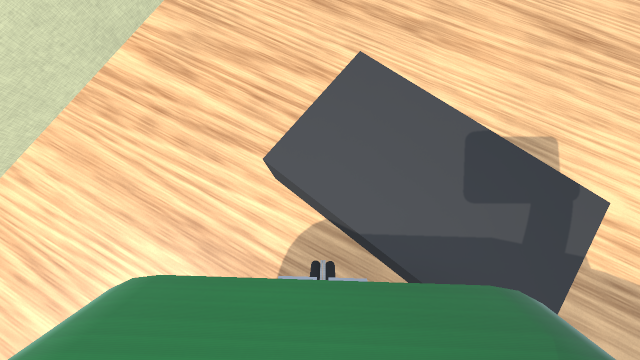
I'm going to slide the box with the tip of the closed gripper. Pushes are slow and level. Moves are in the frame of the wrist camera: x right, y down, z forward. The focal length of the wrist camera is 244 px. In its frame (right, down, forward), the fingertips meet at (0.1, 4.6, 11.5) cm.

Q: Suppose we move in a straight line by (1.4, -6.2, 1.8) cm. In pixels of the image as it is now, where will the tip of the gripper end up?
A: (347, 149)

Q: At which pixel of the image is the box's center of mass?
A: (416, 189)

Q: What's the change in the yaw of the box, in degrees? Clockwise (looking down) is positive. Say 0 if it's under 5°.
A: 30

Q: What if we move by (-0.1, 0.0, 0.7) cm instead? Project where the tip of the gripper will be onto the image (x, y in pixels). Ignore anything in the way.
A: (320, 271)

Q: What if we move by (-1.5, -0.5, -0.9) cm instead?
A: (289, 273)
